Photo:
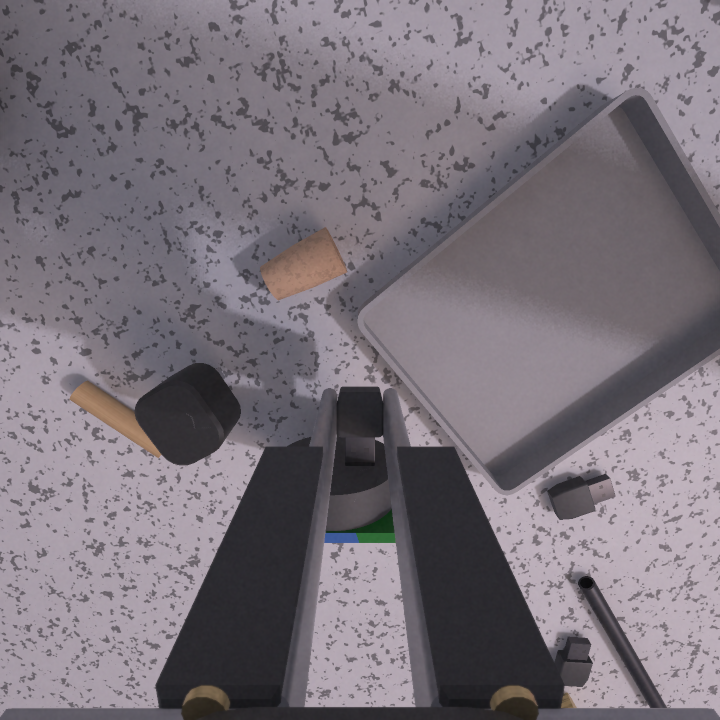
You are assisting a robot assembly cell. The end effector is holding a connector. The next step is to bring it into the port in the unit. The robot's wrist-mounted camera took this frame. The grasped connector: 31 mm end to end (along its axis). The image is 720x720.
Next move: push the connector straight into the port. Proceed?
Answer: Yes. It's lined up and straight, so guide it straight in.
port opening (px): (360, 462)
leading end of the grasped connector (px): (360, 460)
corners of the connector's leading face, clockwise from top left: (345, 457), (374, 457), (374, 462), (345, 462)
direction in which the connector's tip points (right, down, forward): [0.00, 0.96, 0.26]
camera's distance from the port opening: 18.1 cm
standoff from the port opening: 1.3 mm
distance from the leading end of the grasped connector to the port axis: 0.1 mm
